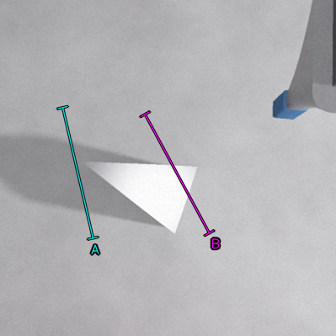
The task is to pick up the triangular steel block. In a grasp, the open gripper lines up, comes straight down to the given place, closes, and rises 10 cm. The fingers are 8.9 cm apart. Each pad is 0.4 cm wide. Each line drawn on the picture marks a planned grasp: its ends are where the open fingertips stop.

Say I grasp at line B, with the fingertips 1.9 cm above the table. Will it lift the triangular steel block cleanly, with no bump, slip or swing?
No.
